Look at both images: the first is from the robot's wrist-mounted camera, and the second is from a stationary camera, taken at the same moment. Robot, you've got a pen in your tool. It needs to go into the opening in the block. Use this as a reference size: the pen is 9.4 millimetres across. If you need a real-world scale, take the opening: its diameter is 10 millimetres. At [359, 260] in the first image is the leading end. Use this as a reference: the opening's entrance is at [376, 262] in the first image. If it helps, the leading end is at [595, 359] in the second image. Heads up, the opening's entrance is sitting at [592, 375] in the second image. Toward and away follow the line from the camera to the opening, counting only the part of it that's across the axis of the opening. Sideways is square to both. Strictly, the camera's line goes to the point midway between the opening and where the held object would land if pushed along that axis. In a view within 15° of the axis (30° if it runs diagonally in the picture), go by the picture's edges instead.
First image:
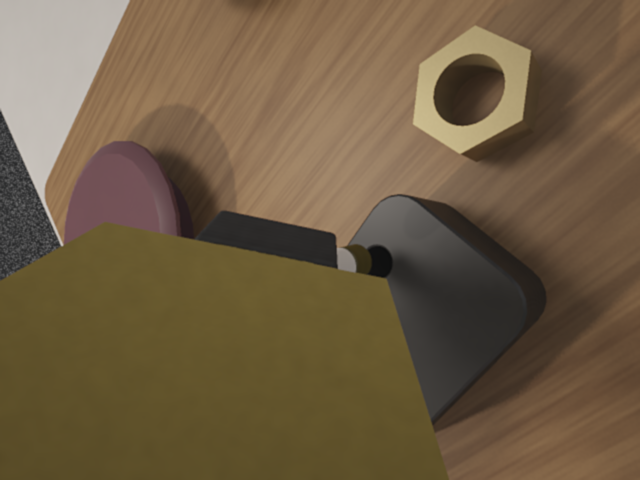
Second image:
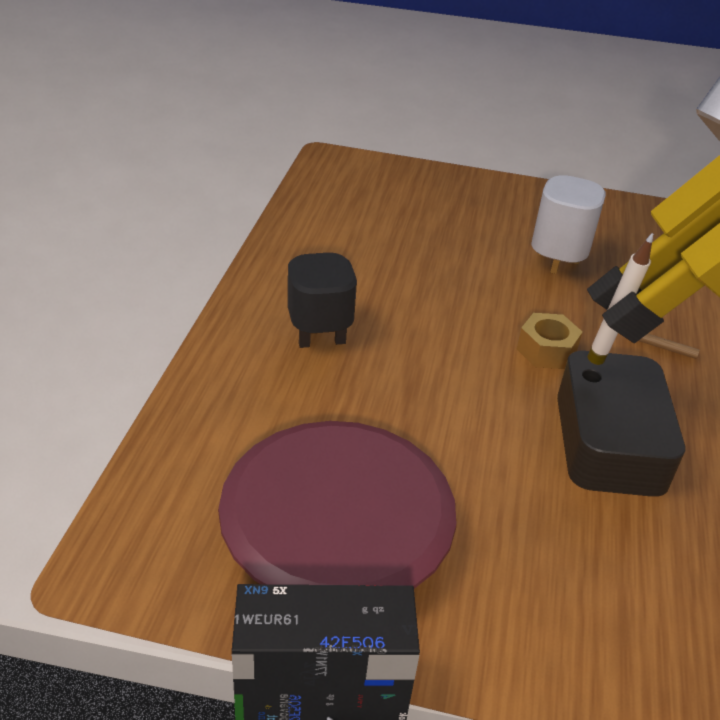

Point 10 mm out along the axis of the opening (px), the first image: [359, 263]
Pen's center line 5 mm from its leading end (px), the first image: [349, 263]
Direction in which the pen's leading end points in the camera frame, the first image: [0.62, -0.12, 0.78]
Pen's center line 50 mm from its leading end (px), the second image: [626, 292]
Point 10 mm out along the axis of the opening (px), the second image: [596, 361]
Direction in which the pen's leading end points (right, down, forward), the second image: [-0.10, 0.67, 0.74]
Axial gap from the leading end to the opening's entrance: 10.7 mm
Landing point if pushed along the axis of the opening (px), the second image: [590, 374]
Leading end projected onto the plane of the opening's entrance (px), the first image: [377, 259]
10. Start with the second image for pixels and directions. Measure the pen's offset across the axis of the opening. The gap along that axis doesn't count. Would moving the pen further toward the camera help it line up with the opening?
Yes
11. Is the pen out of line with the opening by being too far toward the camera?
No
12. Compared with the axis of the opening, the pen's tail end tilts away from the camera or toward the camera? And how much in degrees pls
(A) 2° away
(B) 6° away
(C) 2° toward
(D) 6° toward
D
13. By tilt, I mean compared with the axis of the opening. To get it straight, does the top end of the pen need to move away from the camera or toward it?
Away
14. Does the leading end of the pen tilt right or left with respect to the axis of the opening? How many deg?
Left, 5°
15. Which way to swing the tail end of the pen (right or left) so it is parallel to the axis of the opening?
Left
